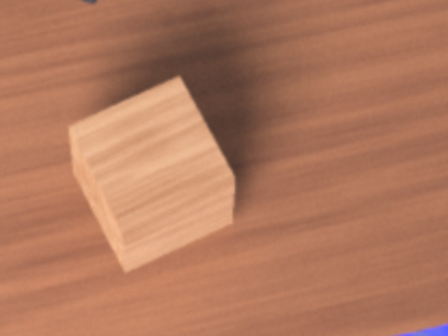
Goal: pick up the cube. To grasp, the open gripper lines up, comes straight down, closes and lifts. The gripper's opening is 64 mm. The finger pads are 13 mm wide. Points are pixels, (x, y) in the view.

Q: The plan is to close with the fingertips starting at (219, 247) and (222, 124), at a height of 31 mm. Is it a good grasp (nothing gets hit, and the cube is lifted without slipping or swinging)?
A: No
